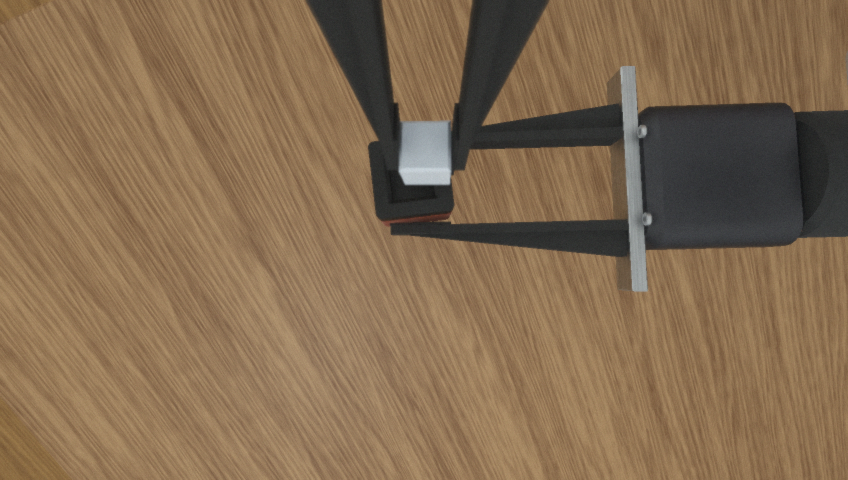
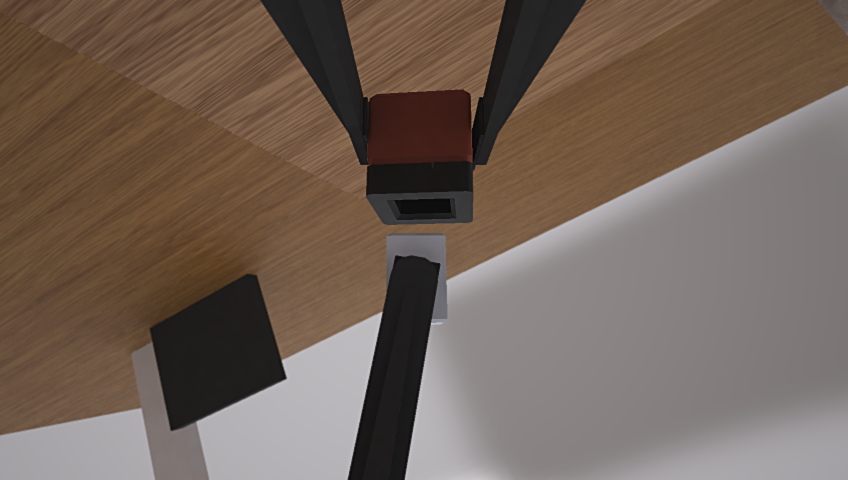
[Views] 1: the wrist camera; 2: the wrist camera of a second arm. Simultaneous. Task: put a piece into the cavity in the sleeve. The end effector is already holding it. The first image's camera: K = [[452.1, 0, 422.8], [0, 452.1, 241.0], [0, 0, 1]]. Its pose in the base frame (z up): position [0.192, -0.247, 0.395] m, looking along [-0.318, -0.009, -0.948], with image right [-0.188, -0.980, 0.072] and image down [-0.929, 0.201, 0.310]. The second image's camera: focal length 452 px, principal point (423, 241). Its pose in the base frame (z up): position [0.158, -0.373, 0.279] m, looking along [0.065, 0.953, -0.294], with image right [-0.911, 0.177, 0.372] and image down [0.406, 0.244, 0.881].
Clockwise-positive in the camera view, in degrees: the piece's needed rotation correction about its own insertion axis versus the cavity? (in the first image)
-7°
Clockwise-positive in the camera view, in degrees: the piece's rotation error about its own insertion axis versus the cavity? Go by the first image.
7°
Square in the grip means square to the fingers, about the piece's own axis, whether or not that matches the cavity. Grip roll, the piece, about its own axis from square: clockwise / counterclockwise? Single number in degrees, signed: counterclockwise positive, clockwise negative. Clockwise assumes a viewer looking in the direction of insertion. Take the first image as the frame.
0
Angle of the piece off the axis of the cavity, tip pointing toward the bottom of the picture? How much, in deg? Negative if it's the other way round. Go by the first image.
-1
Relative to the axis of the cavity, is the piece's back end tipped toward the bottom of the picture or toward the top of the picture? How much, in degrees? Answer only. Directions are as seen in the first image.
down, 1°
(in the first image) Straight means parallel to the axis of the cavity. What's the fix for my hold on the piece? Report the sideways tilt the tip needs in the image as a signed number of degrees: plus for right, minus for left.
-2°
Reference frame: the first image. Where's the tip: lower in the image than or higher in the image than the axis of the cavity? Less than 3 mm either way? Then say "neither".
neither
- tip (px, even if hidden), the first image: (427, 162)
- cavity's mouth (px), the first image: (411, 175)
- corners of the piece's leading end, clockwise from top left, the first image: (408, 143), (447, 143), (447, 182), (407, 182)
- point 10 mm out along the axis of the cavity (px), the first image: (410, 169)
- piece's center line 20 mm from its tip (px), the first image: (425, 148)
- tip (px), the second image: (415, 238)
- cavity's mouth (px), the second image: (423, 209)
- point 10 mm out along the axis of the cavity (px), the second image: (423, 243)
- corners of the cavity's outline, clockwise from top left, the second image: (392, 201), (449, 200), (451, 217), (400, 218)
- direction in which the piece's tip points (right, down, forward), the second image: [-0.02, -0.98, 0.21]
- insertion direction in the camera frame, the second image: [0.00, -0.97, 0.25]
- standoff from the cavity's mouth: 10.2 mm
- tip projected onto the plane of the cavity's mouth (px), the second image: (415, 203)
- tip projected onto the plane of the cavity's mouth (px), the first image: (427, 169)
